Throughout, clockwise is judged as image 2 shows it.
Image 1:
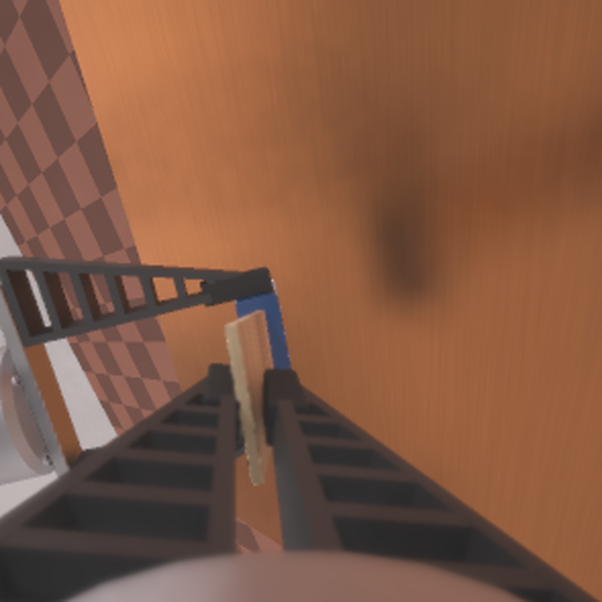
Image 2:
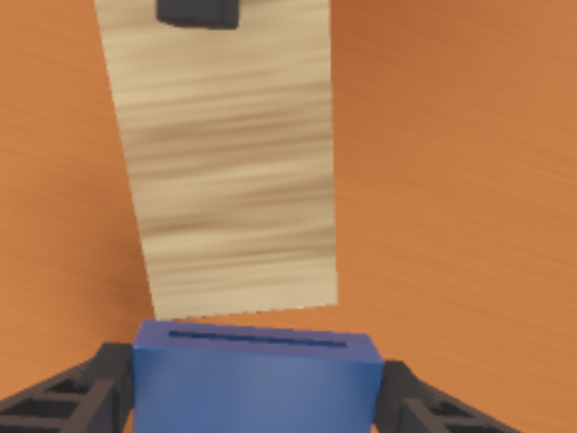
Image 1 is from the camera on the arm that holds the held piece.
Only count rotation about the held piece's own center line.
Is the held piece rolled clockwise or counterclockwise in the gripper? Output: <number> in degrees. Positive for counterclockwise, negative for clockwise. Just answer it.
15
